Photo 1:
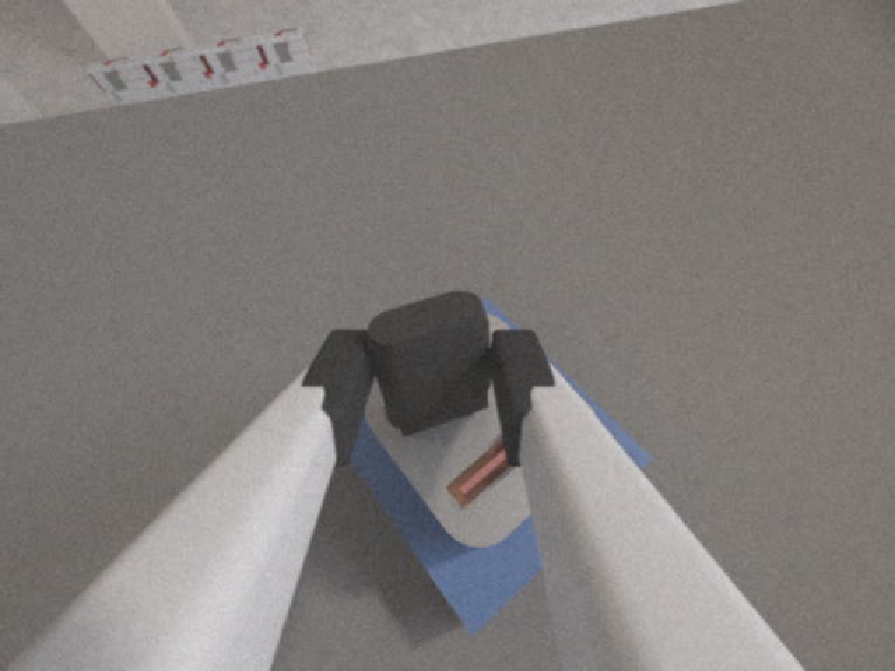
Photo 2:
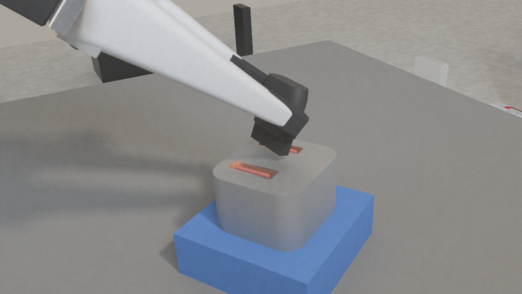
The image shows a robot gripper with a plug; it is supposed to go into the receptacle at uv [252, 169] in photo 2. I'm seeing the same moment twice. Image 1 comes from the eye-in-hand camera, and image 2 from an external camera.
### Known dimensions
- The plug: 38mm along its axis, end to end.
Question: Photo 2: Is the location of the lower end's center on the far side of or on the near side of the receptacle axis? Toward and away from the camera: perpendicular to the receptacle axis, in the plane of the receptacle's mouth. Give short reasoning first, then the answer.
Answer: Lower end at [268, 146], receptacle at [252, 169]
Gap along the axis ≈ 5.2 mm
Pushed straight in, it lands at [269, 154]
Its miss has a component of 14.4 px to the far side
Scale that way ≈ 0.87 px/mm
Offset = 14.4 / 0.87 = 16.6 mm
Answer: far side
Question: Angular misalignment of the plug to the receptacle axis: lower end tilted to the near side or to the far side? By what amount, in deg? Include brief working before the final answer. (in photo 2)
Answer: If it were straight, the plug would be seen about 63° from end-on
It's seen about 71° from end-on
Its top leans 71 - 63 = 8° to the far side, so its lower end points to the near side
Answer: near side, 8°
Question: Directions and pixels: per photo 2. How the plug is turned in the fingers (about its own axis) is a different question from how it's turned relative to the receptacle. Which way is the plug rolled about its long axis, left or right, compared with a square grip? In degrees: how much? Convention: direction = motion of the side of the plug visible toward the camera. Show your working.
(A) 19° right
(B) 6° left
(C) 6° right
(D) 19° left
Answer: Across its lower end, its midline runs from [254, 136] to [284, 156]
Square in the fingers, that would run from [260, 137] to [277, 155]
So it's rolled about 19° right
Answer: A
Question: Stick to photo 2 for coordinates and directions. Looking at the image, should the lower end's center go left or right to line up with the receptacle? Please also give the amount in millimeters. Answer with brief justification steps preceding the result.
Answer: Lower end at [268, 146], receptacle at [252, 169]
Gap along the axis ≈ 5.2 mm
Pushed straight in, it lands at [269, 154]
Its miss has a component of 18.1 px right
Scale that way ≈ 1.81 px/mm
Offset = 18.1 / 1.81 = 10.0 mm
Answer: left, 10.0 mm
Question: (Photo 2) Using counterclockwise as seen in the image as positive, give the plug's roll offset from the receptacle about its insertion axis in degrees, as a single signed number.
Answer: -18
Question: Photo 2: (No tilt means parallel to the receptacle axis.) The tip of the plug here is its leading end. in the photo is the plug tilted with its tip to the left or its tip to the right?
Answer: left
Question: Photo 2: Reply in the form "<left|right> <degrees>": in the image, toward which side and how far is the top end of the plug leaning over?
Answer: right 19
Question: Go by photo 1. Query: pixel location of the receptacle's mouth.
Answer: [489, 466]
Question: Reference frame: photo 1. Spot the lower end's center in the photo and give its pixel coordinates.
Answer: [443, 413]
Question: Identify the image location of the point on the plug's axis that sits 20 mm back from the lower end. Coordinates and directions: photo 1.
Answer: [435, 368]
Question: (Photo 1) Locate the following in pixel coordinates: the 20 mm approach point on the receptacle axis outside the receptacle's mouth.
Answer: [489, 454]
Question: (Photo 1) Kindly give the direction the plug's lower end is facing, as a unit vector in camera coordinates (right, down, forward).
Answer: [0.10, 0.71, 0.70]
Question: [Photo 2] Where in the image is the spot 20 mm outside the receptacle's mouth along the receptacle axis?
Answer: [249, 136]
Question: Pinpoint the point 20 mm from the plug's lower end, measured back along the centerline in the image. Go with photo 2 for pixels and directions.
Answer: [278, 113]
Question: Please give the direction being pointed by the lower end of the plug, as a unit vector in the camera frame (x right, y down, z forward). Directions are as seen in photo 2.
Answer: [-0.27, 0.91, 0.33]
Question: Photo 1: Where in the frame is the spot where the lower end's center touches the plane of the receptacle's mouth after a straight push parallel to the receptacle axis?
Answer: [444, 417]
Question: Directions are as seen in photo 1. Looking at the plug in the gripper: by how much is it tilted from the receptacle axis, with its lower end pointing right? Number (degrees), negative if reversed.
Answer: 1
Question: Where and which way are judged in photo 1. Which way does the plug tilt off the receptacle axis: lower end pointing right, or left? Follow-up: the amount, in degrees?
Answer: right, 1°
